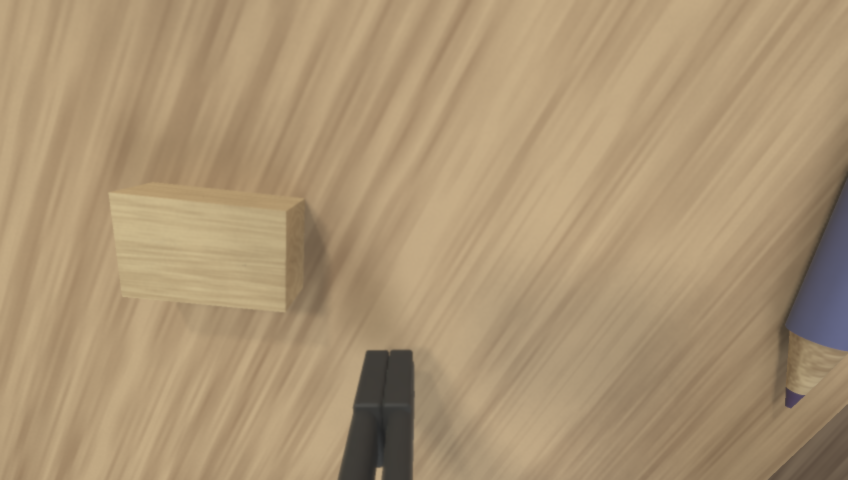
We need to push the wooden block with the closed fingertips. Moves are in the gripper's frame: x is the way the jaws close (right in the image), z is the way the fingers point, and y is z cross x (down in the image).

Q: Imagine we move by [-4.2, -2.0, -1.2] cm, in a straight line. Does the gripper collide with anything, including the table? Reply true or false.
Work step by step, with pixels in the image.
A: Path of the gripper's tip: [390, 377] to [221, 342]
Height above the table: 1.3 cm to 2.4 cm
Nothing is in the way.
Answer: false

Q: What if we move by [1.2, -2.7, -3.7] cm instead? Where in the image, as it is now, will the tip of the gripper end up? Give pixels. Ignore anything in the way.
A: [435, 382]

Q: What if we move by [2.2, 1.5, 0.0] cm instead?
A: [461, 418]
